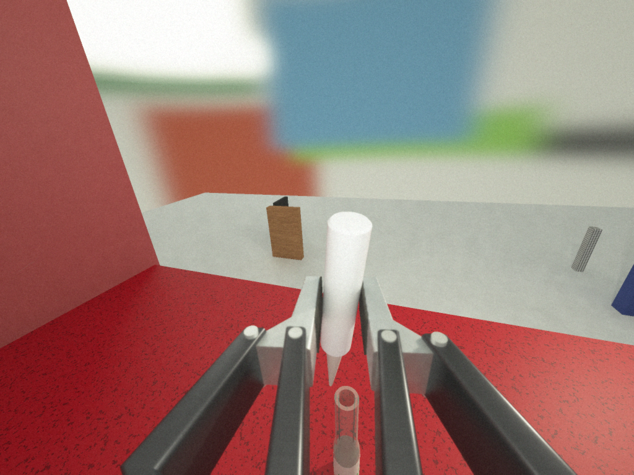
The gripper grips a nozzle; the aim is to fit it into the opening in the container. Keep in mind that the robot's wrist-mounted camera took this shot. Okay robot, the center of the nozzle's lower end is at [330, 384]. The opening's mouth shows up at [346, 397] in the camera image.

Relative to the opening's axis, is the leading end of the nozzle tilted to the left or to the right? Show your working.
Leading end at [330, 384]
50 mm back along its center line: [336, 339]
If it were straight, that would be at [328, 326]
The difference has a component of 7.4 px to the right
At about 1.77 px/mm, that's 7.4 / 1.77 = 4.2 mm
Its back end leans asin(4.2 / 50) = 5° that way, so its leading end points to the left
Final answer: left
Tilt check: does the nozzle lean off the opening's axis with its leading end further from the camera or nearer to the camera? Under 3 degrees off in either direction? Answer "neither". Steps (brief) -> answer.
If it were straight, the nozzle would be seen about 35° from end-on
It's seen about 25° from end-on
Its back end leans 35 - 25 = 10° nearer to the camera, so its leading end points further from the camera
Final answer: further
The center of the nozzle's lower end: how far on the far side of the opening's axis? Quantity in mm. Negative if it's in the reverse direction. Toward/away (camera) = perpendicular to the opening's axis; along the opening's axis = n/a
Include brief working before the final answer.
Leading end at [330, 384], opening at [346, 397]
Gap along the axis ≈ 14.6 mm
Pushed straight in, it lands at [331, 398]
Its miss has a component of 1.5 px nearer to the camera
Scale that way ≈ 1.48 px/mm
Offset = 1.5 / 1.48 = 1.0 mm
Final answer: -1.0
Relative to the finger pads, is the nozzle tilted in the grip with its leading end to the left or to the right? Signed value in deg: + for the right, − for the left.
-5
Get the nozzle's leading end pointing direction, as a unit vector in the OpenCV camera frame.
[-0.02, 0.84, 0.54]
